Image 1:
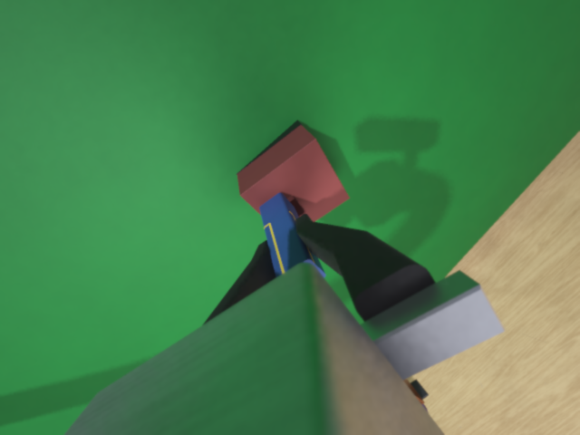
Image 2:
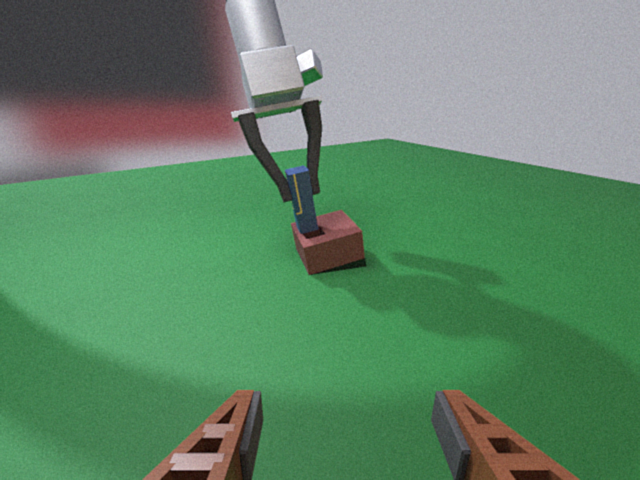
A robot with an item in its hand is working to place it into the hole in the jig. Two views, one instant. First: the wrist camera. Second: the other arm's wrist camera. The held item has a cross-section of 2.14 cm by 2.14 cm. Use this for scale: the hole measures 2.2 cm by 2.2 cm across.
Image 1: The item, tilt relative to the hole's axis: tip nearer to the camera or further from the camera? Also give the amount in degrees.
0°
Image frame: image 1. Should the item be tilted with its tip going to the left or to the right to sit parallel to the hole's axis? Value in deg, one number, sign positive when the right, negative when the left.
0
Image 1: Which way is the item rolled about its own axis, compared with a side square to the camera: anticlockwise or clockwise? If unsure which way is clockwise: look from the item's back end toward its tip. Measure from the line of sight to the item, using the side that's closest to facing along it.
Anticlockwise
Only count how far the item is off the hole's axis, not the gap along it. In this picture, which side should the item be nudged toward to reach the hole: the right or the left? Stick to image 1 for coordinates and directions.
It should be nudged toward the right.
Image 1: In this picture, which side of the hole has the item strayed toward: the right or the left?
It has strayed toward the left.
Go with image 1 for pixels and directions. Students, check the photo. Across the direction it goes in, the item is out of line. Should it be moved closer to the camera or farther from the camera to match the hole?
Farther
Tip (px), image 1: [277, 208]
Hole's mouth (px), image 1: [288, 212]
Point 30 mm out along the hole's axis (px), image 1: [298, 236]
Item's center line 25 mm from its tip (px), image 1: [284, 228]
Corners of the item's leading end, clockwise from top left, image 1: [257, 207], [280, 191], [295, 208], [274, 223]
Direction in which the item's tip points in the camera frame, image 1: [-0.24, -0.59, 0.77]
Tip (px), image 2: [307, 227]
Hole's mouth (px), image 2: [313, 232]
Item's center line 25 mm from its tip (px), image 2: [303, 207]
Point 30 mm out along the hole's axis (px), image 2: [309, 207]
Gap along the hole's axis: 2.0 mm
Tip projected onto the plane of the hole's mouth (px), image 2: [307, 229]
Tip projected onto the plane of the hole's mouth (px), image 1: [276, 206]
